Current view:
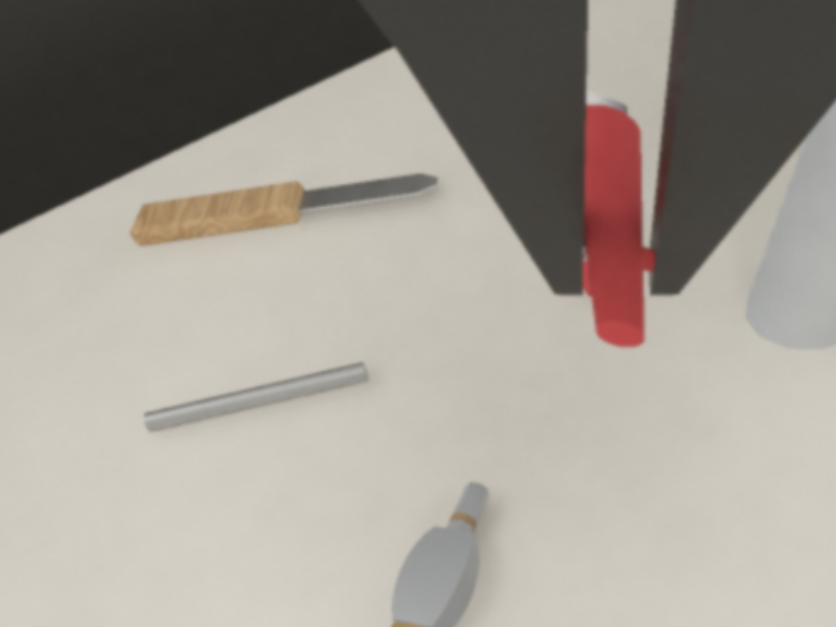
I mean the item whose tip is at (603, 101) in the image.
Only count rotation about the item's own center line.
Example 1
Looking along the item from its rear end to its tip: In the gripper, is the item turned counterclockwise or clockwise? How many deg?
21.3° clockwise

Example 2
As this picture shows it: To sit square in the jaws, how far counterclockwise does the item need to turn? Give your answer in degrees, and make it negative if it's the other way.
+21.3

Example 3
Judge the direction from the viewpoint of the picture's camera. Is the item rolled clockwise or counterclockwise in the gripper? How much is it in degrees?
21.3° clockwise
